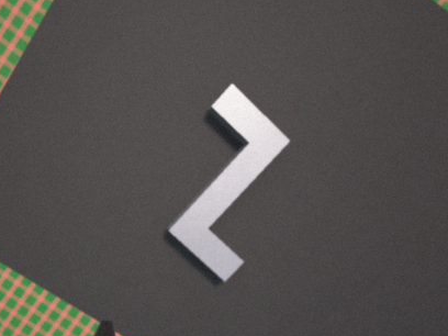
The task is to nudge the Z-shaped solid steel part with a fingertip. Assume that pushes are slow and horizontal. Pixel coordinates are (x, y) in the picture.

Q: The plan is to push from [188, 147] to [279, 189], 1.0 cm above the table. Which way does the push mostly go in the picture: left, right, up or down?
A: right

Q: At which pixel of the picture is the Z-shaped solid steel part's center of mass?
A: [225, 186]

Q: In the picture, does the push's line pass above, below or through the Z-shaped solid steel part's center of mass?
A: Above it

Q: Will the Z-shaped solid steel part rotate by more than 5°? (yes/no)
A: yes
